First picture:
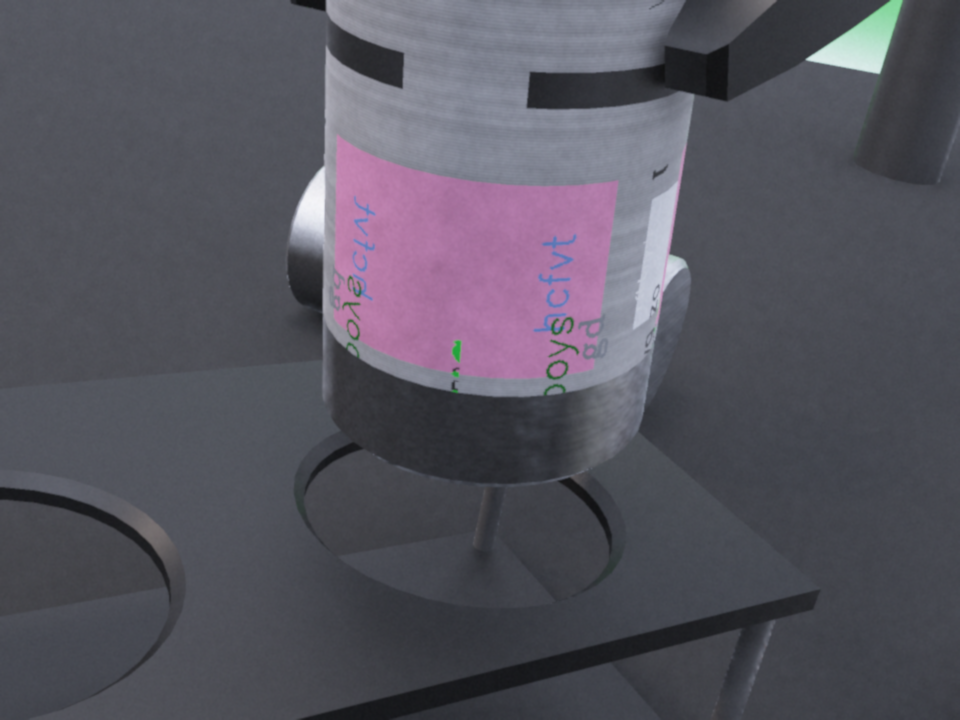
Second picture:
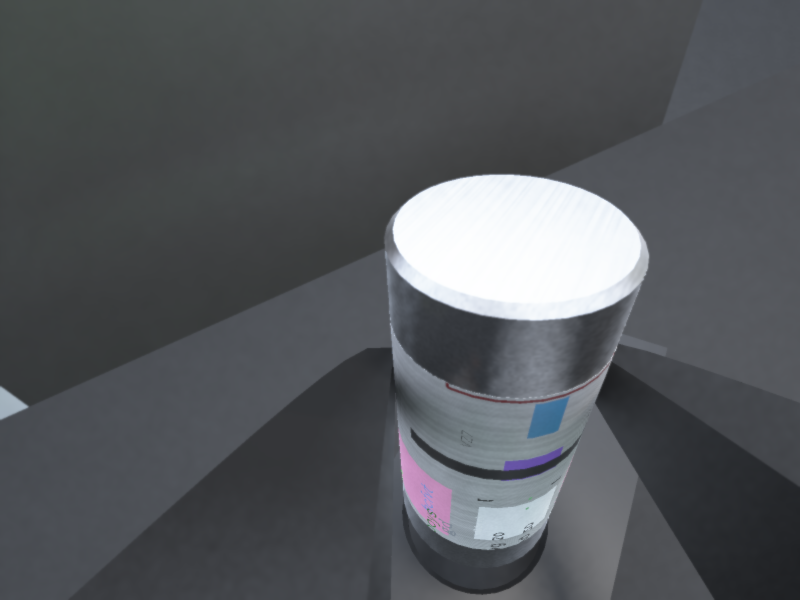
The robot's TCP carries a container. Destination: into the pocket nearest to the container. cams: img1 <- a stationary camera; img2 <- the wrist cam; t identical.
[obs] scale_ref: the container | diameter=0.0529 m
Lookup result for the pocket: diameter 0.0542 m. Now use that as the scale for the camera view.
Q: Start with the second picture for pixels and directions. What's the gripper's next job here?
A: Swing the container's top 3° left and 6° to the near side, pivoting on its lower end. Then slide it straight in.
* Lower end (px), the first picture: (482, 401)
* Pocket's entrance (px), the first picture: (461, 501)
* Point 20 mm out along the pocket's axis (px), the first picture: (482, 401)
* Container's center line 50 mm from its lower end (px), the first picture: (507, 111)
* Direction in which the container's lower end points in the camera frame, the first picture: [-0.07, 0.87, 0.49]
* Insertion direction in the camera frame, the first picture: [-0.18, 0.88, 0.43]
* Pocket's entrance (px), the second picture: (473, 509)
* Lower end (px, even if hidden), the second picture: (474, 491)
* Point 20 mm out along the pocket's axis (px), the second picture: (474, 491)
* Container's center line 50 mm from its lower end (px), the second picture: (485, 410)
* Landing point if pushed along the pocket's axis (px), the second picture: (473, 509)
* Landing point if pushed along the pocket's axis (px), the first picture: (461, 501)
